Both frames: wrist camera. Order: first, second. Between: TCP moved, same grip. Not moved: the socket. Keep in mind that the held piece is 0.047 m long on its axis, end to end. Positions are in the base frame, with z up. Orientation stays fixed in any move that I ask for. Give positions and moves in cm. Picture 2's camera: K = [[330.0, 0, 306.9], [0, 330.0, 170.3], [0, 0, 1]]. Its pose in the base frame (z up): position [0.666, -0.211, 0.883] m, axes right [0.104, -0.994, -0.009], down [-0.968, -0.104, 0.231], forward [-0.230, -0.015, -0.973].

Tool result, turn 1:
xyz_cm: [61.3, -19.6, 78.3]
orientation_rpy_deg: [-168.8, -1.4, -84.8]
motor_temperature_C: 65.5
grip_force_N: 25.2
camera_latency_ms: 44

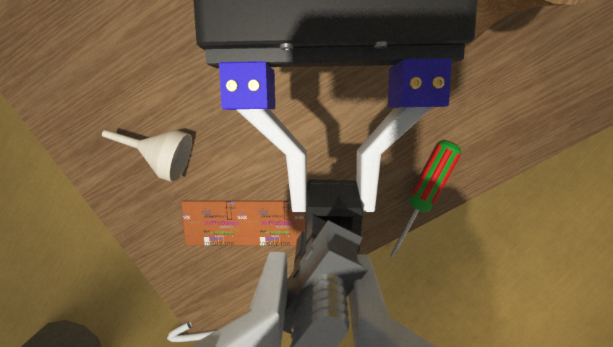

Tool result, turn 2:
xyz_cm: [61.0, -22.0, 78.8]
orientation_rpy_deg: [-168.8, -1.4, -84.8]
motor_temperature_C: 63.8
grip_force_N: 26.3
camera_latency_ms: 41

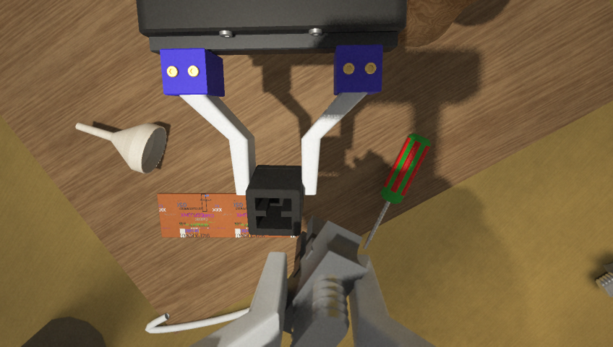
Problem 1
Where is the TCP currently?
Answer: [61.0, -22.0, 78.8]
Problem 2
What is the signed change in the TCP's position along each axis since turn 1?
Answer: [-0.3, -2.4, 0.5]
